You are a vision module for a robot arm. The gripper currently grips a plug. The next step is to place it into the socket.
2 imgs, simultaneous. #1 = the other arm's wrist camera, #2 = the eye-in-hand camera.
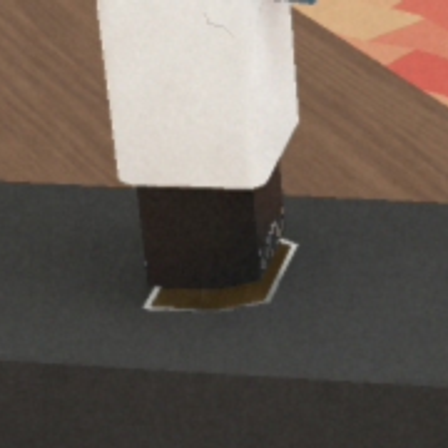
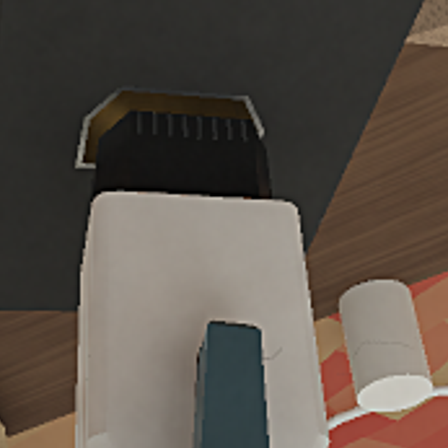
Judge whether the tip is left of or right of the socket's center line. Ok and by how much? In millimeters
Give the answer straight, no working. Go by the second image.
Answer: 0.9 mm right
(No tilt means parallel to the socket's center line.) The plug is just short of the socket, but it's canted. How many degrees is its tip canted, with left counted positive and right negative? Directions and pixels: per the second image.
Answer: -2°
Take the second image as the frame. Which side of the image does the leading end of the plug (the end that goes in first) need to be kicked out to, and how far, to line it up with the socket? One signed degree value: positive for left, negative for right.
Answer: 2°
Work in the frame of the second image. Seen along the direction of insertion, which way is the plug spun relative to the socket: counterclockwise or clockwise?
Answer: It's spun counterclockwise.
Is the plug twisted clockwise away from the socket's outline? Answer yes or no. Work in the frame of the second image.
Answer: No
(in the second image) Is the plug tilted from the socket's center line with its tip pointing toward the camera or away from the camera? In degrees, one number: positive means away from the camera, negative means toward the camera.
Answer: 0
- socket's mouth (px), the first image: [225, 270]
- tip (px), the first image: [221, 254]
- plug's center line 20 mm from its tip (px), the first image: [206, 109]
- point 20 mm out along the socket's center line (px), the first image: [210, 129]
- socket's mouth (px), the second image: [174, 132]
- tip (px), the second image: [182, 150]
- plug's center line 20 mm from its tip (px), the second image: [188, 280]
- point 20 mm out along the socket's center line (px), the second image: [184, 260]
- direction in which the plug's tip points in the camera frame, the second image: [-0.10, -0.73, 0.67]
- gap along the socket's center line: 2.8 mm
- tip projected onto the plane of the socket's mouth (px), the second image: [181, 133]
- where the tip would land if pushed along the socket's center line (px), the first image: [223, 273]
